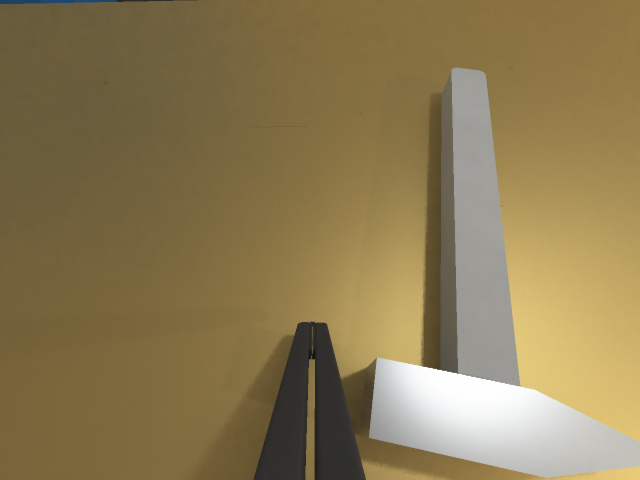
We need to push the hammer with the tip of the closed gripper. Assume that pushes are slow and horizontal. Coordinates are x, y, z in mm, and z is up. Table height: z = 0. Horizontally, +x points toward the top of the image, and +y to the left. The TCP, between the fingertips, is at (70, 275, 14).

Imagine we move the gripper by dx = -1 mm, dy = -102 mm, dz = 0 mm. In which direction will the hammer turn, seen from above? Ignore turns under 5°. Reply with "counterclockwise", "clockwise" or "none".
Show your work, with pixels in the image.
The push goes from (312, 326) to (520, 329).
In the image, it goes mostly right.
The center of mass is at (472, 382).
The push's line passes above the center of mass.
Pushing right, above the center of mass, turns it clockwise.
Answer: clockwise
